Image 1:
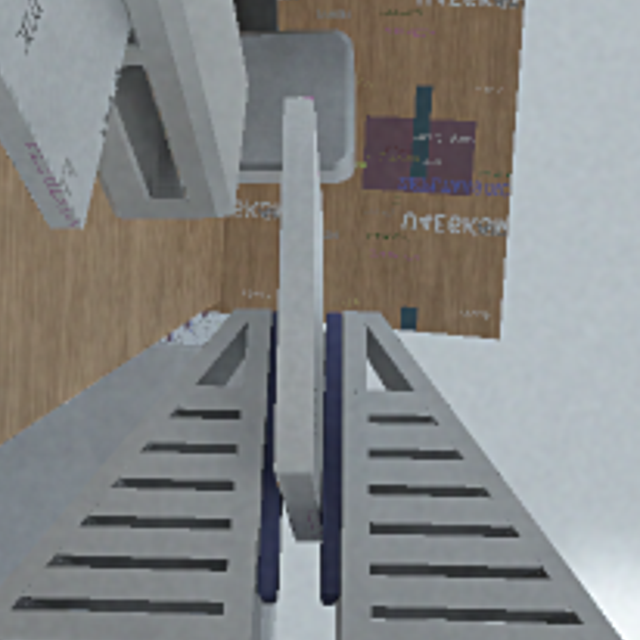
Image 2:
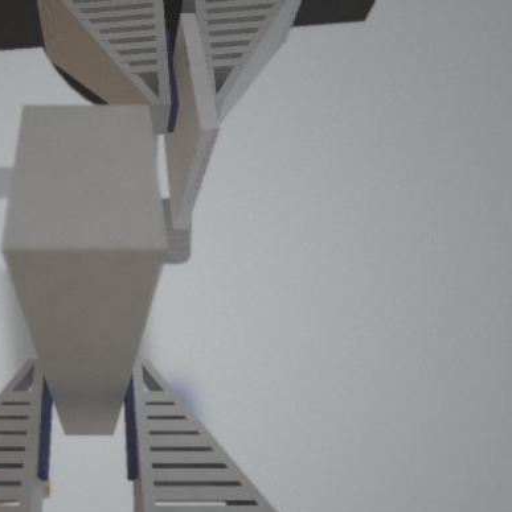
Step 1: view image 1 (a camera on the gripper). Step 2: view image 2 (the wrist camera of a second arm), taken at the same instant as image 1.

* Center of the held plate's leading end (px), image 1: x=305, y=163
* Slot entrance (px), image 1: x=146, y=142
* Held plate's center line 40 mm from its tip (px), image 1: x=303, y=478
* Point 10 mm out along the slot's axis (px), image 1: x=135, y=203
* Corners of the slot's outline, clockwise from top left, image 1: x=100, y=69, x=142, y=69, x=185, y=201, x=150, y=201
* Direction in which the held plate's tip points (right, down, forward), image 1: [0.00, -0.82, 0.58]
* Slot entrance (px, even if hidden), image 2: x=90, y=200
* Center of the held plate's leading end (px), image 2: x=192, y=187
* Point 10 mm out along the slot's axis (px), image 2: x=90, y=166
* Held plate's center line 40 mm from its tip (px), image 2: x=177, y=79
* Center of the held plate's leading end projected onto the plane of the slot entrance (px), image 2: x=195, y=202
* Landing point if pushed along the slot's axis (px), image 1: x=306, y=136
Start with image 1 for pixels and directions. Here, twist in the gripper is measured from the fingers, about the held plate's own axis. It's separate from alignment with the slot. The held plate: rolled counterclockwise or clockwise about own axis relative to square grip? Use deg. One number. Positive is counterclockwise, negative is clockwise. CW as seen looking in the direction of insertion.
4
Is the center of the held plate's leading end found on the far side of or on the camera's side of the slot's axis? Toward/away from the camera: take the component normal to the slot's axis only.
Camera's side
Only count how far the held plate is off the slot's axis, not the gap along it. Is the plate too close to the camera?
Yes.
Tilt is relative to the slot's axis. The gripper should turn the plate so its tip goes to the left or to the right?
So the tip goes to the right.
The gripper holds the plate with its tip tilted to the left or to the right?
The tip is tilted to the left.
